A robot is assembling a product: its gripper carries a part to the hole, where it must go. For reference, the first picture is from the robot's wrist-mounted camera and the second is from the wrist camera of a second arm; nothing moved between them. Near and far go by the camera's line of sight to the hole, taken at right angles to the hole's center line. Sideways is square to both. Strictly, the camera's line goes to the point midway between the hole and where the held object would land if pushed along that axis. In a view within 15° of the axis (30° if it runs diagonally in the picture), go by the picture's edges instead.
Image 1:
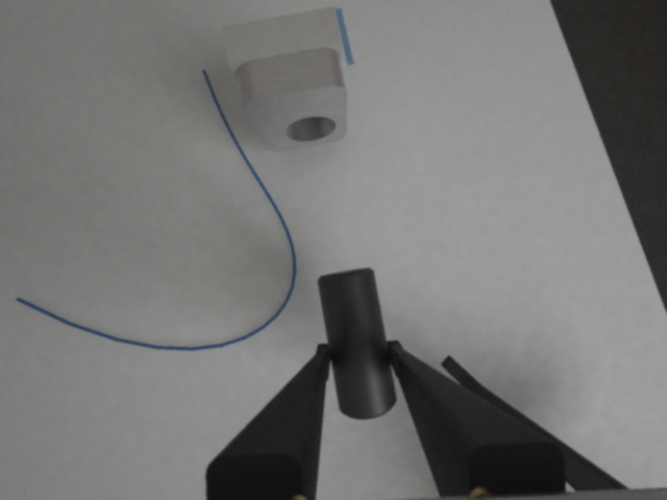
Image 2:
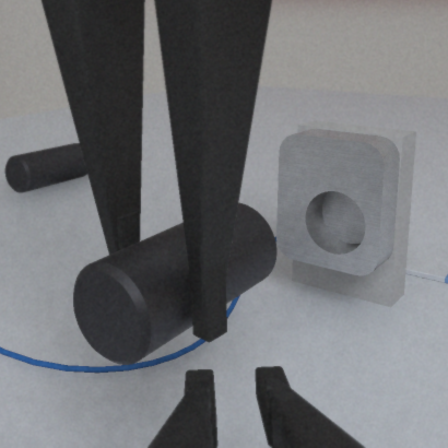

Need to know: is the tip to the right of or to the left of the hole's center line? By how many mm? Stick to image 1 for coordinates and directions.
4.2 mm right
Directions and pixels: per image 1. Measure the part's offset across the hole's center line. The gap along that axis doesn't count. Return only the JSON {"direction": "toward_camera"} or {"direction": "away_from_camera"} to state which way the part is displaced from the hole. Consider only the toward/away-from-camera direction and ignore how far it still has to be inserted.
{"direction": "toward_camera"}
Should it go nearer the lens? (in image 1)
No
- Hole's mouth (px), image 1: (310, 129)
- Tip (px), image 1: (344, 271)
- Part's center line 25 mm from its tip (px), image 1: (353, 318)
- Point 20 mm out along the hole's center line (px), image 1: (316, 160)
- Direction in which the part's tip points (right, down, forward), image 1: [-0.17, -0.98, 0.05]
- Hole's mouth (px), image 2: (334, 222)
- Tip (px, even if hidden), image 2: (243, 241)
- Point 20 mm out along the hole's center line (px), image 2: (315, 233)
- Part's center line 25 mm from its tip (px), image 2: (202, 263)
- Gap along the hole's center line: 89.5 mm
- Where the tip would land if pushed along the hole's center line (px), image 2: (344, 191)
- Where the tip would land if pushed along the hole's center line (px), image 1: (315, 115)
